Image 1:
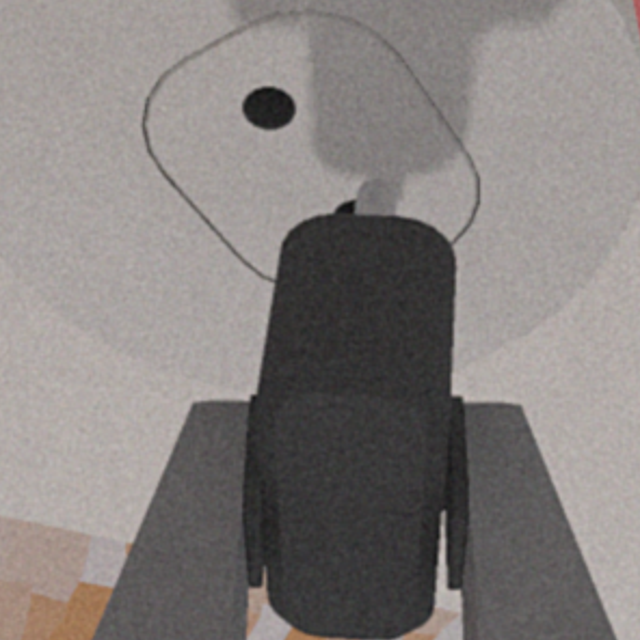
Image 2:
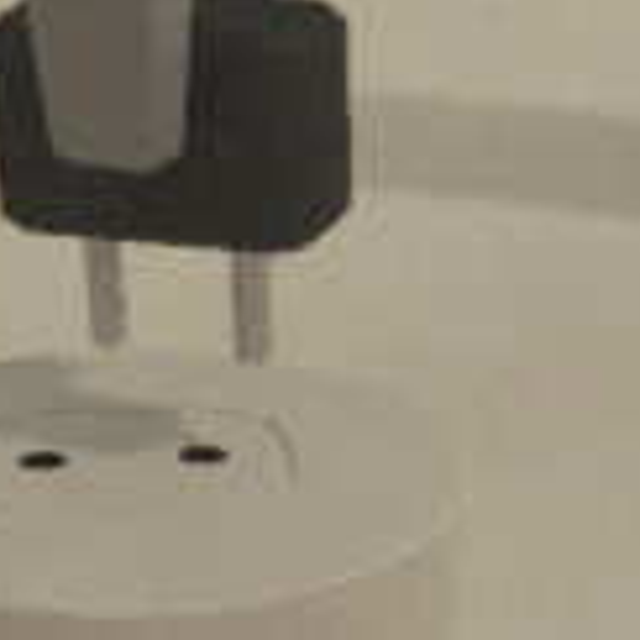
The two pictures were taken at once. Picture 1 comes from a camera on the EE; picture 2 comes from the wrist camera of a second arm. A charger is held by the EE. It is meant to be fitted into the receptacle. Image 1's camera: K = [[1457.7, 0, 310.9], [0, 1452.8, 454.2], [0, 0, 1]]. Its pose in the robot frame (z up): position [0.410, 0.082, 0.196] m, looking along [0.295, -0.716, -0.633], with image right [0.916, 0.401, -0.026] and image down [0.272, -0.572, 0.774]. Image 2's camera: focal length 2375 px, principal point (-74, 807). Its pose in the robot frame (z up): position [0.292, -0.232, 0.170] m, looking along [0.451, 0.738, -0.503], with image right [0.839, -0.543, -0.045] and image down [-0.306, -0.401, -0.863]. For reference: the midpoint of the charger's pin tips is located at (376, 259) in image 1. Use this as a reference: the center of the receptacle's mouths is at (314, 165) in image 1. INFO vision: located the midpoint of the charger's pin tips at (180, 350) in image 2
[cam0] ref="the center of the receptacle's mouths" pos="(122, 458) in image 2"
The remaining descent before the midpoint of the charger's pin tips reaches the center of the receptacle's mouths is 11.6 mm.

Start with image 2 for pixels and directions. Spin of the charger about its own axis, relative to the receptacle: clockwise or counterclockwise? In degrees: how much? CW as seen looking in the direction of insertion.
clockwise, 32°

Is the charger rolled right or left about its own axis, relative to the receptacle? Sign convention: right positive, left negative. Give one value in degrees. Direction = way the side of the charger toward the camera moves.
-32

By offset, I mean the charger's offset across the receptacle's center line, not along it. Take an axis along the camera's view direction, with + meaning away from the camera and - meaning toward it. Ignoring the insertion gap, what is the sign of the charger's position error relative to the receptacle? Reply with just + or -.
+

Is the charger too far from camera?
Yes

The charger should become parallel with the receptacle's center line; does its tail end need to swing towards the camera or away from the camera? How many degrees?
away, 2°

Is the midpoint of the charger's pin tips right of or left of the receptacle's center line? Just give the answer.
right

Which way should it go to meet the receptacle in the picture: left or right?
Left

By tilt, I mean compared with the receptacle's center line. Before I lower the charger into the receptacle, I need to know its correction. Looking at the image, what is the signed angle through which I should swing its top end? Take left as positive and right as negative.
-4°

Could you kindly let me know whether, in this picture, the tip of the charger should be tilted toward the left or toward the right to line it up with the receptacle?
The tip should be tilted toward the left.
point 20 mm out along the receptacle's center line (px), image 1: (310, 285)
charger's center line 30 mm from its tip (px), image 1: (356, 456)
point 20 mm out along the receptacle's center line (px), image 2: (122, 294)
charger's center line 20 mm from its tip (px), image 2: (170, 184)
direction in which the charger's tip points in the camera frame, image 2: [0.12, 0.84, 0.53]
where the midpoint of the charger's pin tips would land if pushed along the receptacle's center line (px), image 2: (180, 443)
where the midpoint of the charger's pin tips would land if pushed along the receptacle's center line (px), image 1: (376, 191)
